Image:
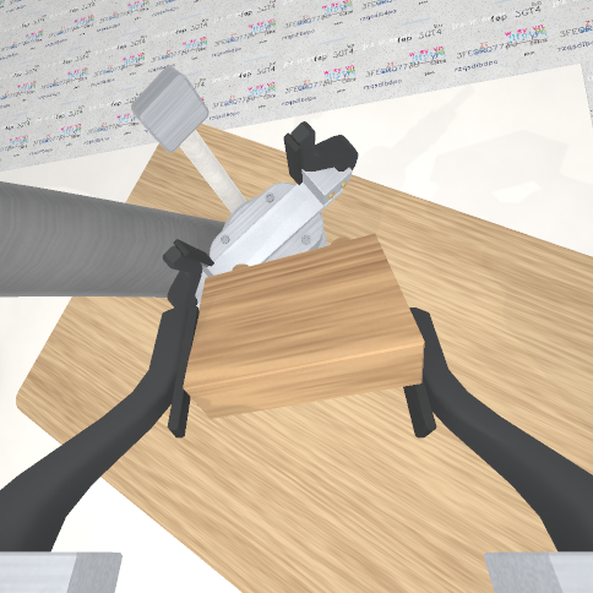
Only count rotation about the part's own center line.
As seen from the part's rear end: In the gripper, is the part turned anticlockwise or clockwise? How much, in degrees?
Anticlockwise, 17 degrees
